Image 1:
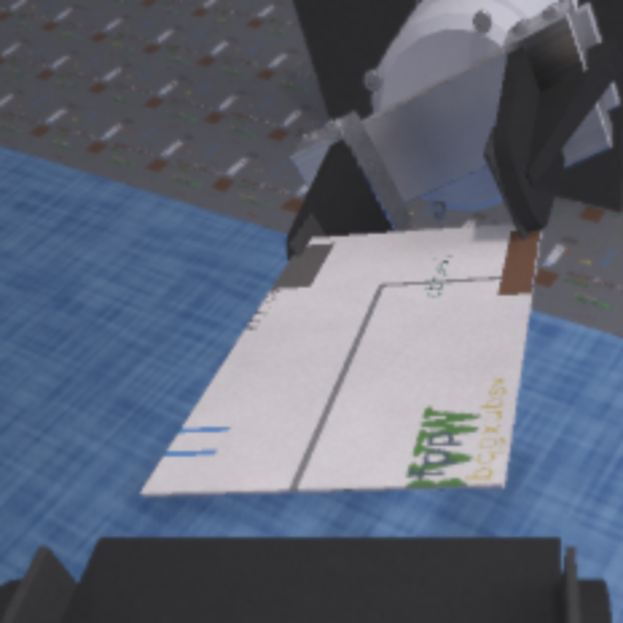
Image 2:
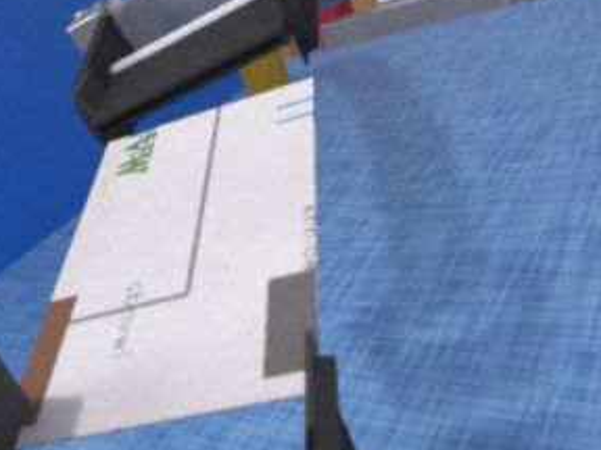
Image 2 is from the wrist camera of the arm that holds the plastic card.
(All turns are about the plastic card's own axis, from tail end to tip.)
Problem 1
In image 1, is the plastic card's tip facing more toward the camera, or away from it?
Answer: toward

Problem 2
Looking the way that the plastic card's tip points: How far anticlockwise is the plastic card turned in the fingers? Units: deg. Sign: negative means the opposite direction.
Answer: 18.2

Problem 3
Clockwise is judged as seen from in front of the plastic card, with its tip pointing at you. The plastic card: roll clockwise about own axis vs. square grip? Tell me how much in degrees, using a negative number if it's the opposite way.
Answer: 18.2

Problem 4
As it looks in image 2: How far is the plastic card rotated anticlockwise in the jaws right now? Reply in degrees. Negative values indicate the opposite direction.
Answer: 18.2
